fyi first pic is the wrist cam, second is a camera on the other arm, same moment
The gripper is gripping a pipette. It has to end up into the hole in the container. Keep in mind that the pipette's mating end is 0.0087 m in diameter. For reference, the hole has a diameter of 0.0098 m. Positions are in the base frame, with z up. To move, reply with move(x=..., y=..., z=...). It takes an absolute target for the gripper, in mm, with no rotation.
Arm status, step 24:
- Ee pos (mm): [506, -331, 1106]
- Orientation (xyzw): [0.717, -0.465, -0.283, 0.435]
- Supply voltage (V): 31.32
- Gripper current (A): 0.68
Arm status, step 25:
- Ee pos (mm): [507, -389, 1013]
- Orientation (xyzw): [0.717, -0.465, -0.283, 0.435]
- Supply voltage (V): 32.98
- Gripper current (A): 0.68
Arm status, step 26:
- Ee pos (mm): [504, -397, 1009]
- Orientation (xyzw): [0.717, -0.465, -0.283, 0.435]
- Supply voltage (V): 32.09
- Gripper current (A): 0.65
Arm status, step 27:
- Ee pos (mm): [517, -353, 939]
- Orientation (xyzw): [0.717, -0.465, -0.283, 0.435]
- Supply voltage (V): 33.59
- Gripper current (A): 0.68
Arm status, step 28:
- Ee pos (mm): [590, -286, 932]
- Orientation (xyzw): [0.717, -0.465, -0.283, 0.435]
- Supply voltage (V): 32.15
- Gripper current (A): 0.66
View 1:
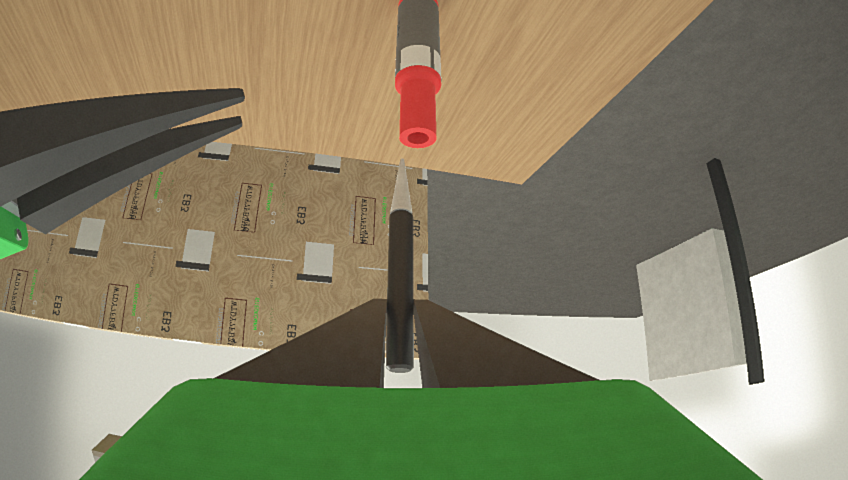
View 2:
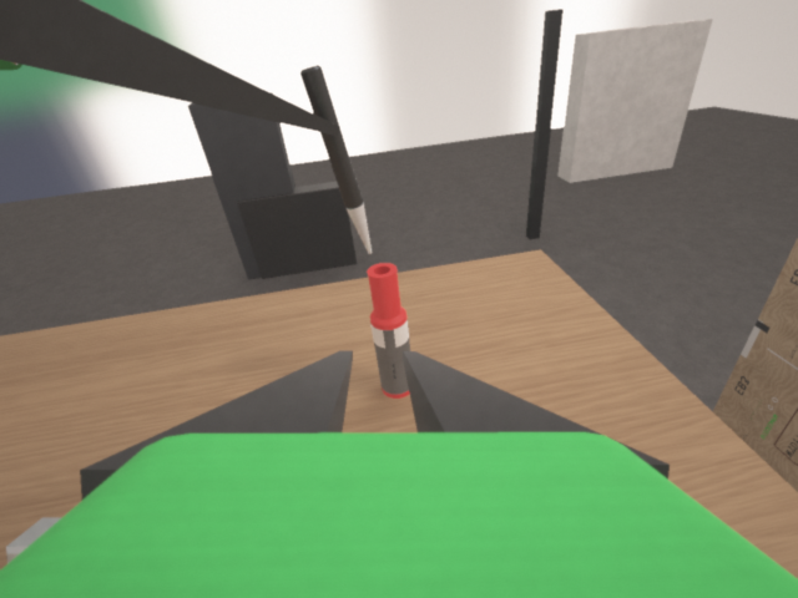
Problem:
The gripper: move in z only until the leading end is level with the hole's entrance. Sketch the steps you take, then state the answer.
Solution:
Now at [590, -286, 932]
Move by [0, 0, -16]
x: 590 + 0 = 590
y: -286 + 0 = -286
z: 932 - 16 = 916
Answer: move(x=590, y=-286, z=916)

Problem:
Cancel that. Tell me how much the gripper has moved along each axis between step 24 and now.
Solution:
[84, 45, -174]
